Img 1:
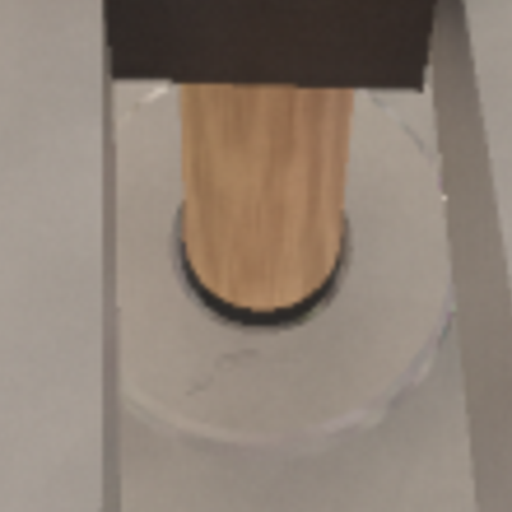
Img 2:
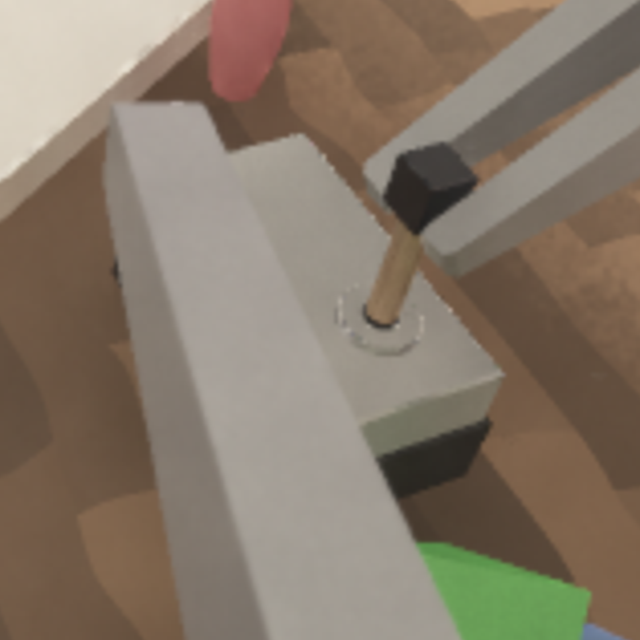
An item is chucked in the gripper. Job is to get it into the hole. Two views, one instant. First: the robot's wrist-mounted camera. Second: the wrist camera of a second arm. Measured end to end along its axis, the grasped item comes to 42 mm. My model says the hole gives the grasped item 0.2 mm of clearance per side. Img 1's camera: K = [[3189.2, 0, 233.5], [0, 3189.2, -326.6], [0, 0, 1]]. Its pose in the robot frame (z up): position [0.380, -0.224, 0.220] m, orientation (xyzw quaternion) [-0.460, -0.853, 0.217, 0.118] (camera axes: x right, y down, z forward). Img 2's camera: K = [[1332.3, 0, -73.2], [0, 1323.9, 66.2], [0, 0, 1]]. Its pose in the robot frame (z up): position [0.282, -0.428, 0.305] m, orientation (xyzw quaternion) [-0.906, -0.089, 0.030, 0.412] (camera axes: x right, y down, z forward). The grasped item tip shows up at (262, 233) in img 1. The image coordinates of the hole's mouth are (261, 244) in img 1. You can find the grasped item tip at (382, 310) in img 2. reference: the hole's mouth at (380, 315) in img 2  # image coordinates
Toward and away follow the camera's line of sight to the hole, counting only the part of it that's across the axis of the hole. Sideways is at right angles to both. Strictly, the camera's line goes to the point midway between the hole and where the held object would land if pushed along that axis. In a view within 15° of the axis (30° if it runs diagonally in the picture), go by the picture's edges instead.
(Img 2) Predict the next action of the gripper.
It's lined up and straight, so slide it straight in.
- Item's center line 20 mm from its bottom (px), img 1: (268, 49)
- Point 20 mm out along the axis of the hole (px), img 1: (266, 63)
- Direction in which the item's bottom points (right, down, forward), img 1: [0.00, 0.48, 0.88]
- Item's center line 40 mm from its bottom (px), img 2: (436, 171)
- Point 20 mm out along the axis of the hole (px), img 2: (406, 249)
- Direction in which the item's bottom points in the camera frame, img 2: [-0.02, 0.75, 0.66]
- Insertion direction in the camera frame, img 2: [-0.02, 0.75, 0.66]
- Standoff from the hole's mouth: 1.4 mm
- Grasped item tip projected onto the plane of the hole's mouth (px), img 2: (380, 315)
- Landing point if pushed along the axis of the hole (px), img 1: (262, 244)
